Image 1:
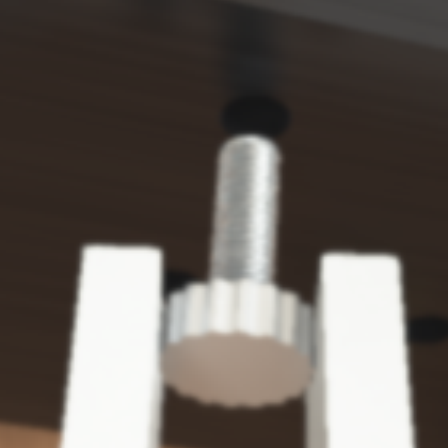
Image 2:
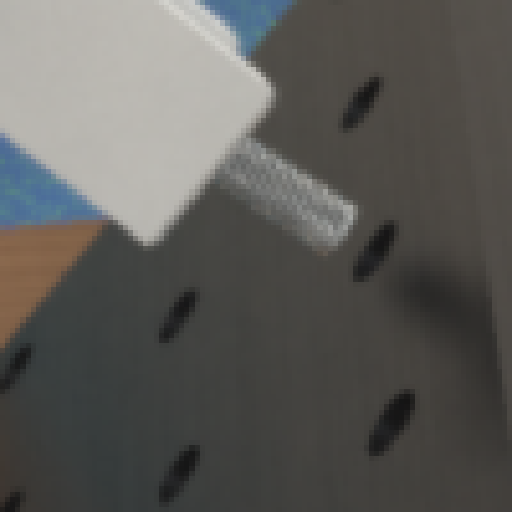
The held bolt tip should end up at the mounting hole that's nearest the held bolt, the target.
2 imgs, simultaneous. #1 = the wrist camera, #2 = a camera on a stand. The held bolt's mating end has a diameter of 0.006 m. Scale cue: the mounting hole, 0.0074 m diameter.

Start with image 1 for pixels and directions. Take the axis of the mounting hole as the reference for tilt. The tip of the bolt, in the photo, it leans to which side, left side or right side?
right
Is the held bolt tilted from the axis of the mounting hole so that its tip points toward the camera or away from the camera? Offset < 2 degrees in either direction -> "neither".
neither
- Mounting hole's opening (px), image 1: x=255, y=118
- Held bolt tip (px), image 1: x=250, y=154
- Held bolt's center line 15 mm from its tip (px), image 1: x=241, y=281
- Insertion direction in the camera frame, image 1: [0.02, -0.82, 0.57]
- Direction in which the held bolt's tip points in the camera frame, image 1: [0.07, -0.82, 0.57]
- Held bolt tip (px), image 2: x=339, y=230
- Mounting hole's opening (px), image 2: x=374, y=251
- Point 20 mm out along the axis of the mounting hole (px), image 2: x=219, y=148
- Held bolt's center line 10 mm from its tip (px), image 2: x=261, y=178
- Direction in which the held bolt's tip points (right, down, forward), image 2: [0.81, 0.54, 0.24]
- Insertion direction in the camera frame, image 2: [0.80, 0.53, 0.28]
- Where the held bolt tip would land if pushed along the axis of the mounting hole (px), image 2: x=372, y=252
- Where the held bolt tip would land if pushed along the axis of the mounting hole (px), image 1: x=250, y=120
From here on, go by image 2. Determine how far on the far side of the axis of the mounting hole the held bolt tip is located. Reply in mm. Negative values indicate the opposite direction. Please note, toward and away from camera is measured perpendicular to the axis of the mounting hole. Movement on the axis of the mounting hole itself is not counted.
1
